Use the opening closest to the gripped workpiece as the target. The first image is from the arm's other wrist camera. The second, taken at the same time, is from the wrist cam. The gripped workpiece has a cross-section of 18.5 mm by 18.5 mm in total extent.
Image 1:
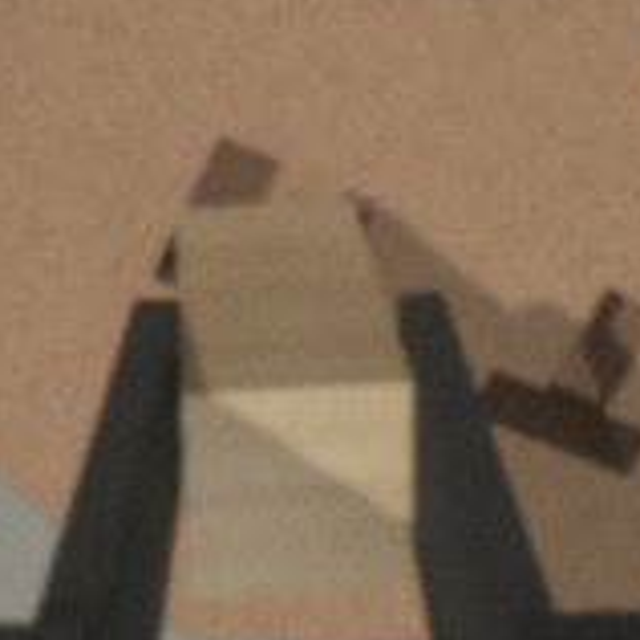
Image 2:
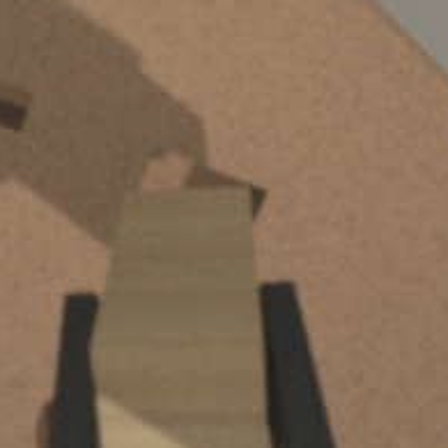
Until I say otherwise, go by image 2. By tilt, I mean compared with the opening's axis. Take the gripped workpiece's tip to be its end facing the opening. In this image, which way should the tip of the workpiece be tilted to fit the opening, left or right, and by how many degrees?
Left, 4.4 degrees
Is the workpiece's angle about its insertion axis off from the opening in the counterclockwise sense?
Yes.
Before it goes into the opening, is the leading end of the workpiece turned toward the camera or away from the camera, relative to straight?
toward
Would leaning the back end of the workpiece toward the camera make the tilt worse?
No
